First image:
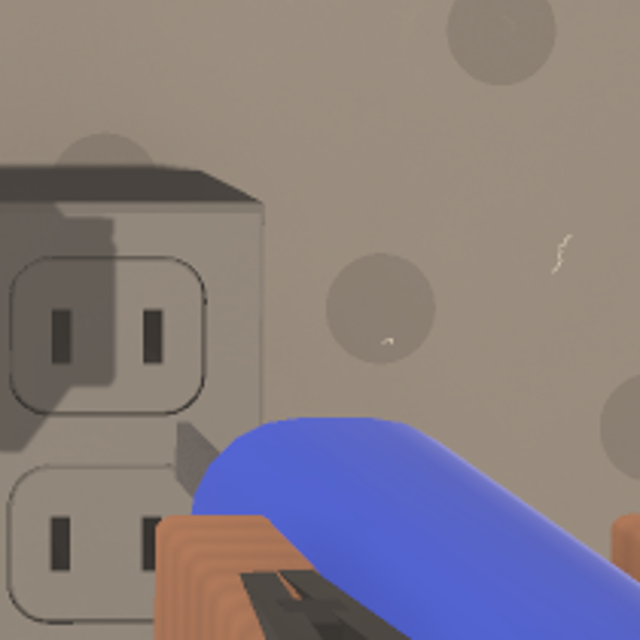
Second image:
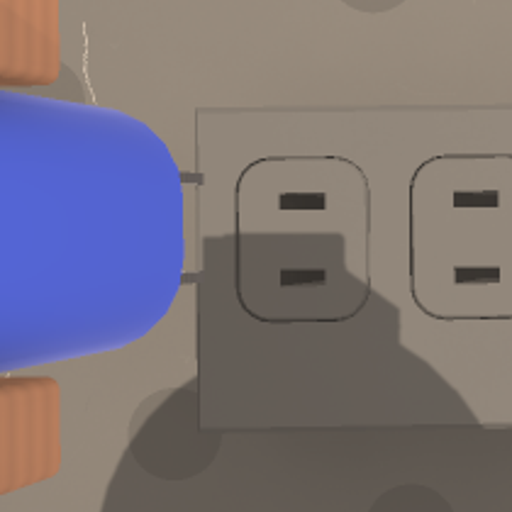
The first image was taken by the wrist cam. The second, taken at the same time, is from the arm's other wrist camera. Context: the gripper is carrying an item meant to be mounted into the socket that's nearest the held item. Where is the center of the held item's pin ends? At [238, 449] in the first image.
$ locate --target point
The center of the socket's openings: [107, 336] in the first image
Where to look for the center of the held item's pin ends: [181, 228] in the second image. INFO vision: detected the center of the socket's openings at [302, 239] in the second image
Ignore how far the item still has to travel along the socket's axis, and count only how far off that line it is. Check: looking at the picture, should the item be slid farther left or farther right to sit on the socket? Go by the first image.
Farther left
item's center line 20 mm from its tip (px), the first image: [343, 549]
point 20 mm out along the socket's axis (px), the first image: [170, 398]
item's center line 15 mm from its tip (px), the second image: [100, 229]
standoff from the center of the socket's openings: 32.7 mm
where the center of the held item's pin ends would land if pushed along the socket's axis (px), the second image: [302, 227]
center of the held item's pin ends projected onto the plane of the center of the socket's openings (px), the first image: [122, 336]
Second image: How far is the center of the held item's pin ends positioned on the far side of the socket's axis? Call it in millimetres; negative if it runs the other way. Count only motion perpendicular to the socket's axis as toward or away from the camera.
-0.1
